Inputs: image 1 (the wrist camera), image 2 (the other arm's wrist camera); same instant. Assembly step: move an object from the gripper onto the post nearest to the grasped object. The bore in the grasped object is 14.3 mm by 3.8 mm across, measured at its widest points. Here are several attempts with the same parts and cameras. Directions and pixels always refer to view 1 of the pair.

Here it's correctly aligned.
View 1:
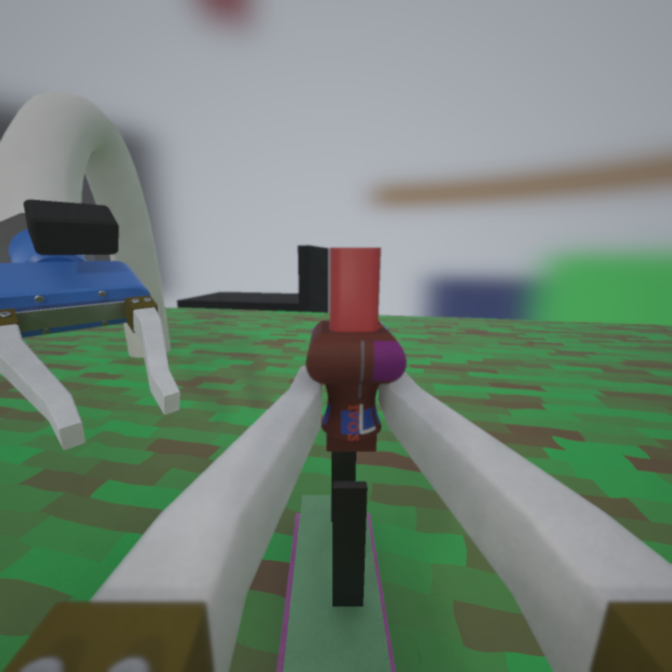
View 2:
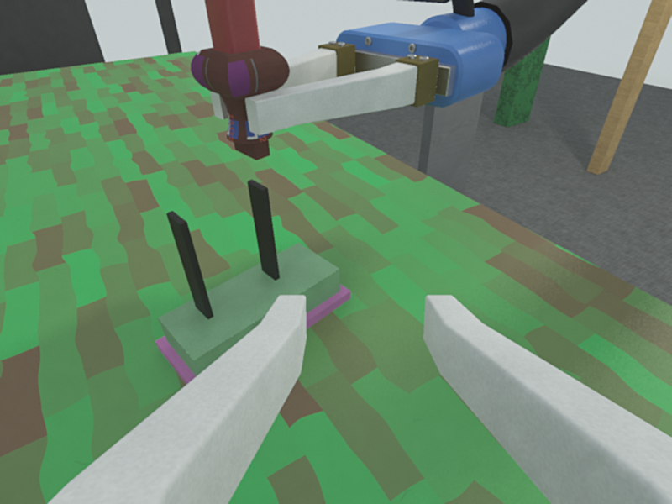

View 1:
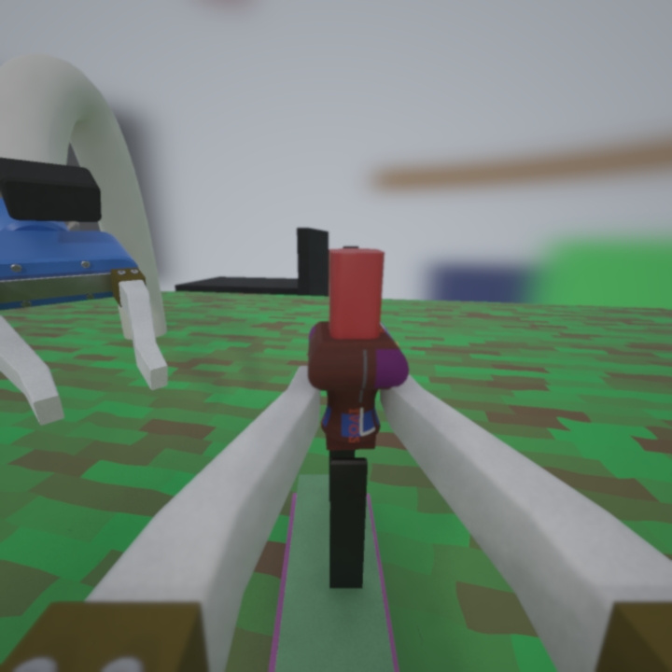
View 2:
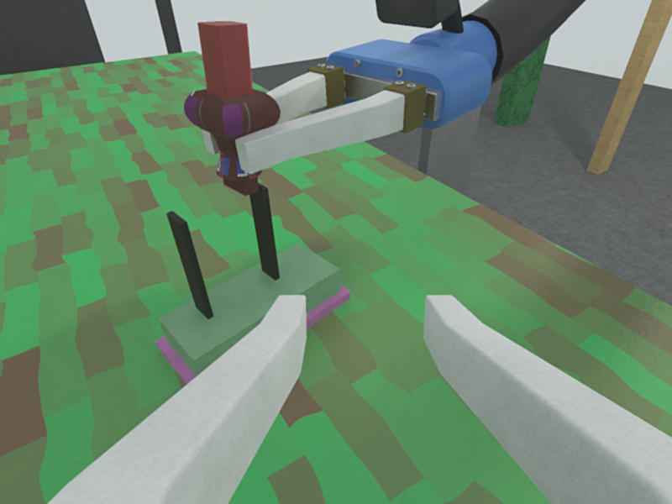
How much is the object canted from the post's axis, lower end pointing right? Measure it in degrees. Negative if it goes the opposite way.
0
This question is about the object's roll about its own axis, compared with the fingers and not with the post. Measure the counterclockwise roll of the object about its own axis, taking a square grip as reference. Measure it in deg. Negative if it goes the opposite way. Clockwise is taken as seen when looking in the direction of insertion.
+3
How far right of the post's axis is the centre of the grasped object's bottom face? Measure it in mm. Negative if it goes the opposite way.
+0.3
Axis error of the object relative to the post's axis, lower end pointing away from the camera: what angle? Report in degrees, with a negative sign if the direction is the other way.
+4

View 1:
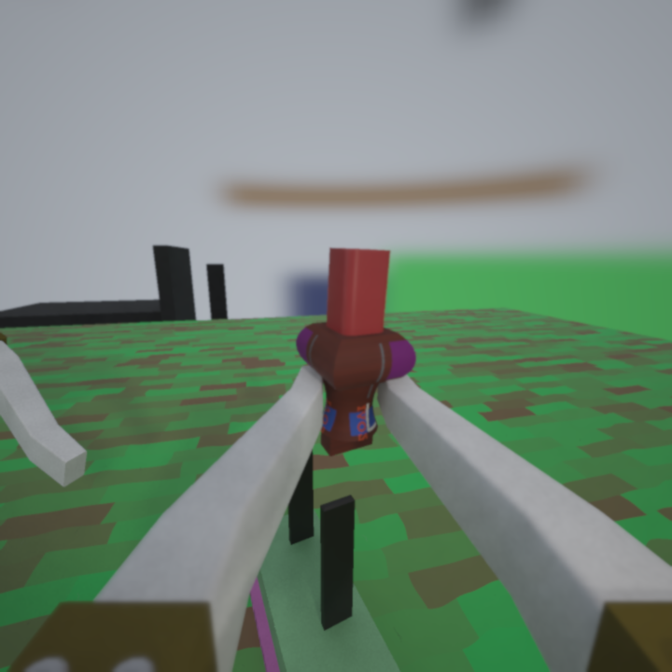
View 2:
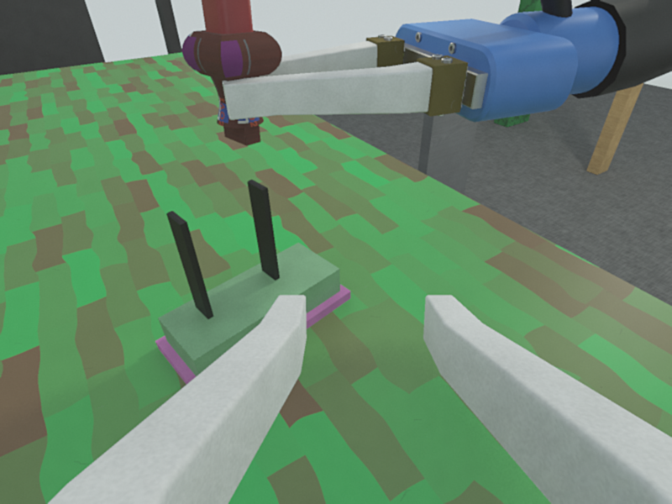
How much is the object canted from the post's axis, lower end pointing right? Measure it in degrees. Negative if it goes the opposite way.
-2
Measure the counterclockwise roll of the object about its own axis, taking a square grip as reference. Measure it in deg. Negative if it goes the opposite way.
+26
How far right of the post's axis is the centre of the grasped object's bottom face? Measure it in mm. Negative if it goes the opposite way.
+3.2
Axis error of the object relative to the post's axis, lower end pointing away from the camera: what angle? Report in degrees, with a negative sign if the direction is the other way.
+2

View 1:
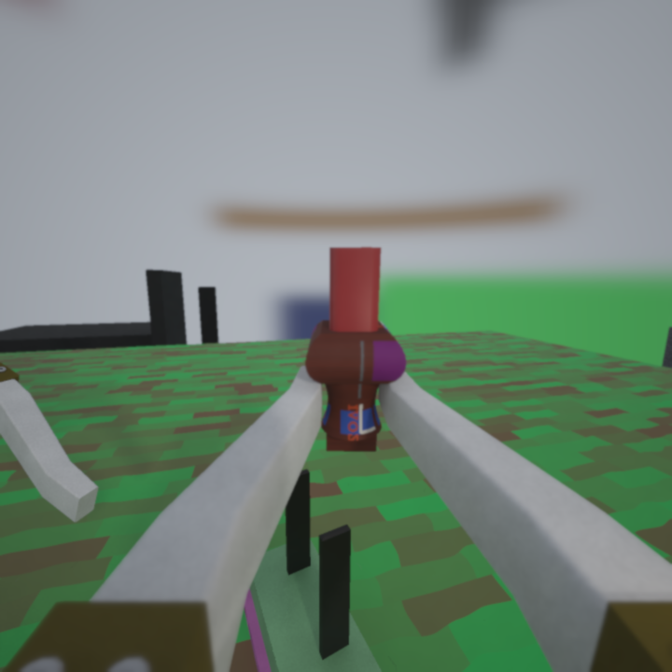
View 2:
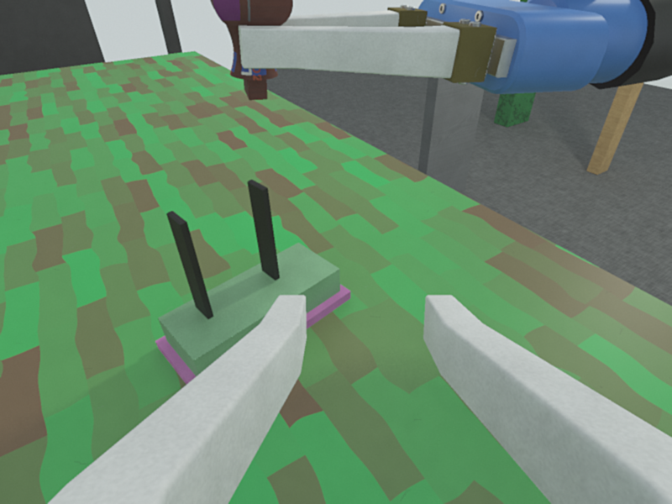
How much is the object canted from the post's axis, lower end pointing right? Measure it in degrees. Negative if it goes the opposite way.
0
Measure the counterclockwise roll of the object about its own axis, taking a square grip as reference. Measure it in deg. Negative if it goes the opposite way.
-1
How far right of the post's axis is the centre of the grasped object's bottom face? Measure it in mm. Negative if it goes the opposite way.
+6.0
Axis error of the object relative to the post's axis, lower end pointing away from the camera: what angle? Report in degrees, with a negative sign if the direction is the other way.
+4

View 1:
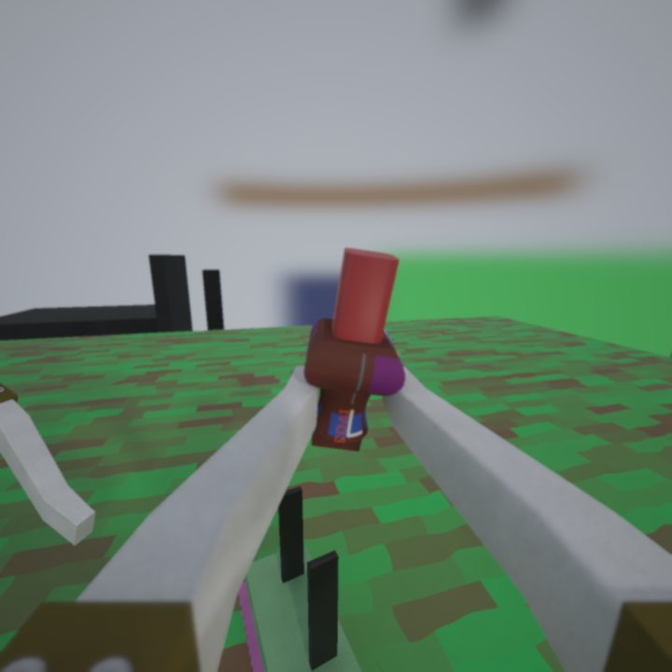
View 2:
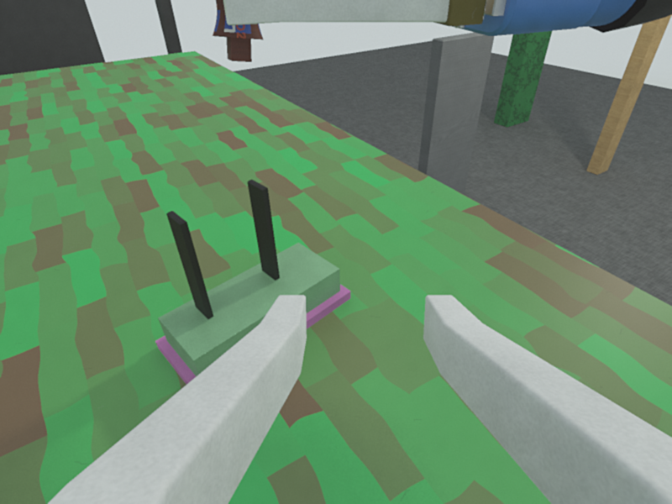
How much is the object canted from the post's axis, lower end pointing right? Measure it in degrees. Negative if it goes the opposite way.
-8
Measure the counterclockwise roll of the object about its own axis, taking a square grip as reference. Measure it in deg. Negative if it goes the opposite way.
-1
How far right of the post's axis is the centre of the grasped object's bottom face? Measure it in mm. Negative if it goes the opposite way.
+5.1
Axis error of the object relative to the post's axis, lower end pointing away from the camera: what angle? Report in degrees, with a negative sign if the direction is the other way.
+8
